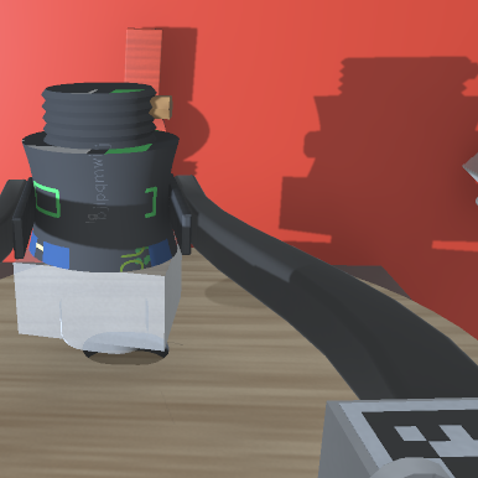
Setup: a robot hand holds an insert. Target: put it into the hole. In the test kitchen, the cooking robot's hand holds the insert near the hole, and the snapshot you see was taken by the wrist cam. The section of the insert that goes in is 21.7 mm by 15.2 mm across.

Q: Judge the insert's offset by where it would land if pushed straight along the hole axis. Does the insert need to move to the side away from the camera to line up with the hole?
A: Yes

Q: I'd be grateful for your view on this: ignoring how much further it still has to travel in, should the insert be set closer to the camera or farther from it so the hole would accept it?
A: farther

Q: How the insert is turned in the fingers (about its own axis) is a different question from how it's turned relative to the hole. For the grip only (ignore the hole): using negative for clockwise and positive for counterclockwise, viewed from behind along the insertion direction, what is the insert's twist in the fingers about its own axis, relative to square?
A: -15°

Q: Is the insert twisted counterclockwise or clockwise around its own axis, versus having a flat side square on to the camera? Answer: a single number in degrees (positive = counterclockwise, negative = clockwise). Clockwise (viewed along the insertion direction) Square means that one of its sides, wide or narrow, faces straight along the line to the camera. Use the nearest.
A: -15

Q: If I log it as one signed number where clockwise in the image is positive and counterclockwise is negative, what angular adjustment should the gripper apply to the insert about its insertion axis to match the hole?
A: -10°

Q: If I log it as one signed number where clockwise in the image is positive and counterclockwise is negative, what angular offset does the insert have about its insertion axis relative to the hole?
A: 10°
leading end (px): (104, 336)
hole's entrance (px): (125, 347)
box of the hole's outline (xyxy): [82, 331, 168, 364]
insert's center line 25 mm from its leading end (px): (102, 242)
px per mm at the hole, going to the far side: 2.1
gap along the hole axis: 4.8 mm
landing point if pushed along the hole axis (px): (105, 353)
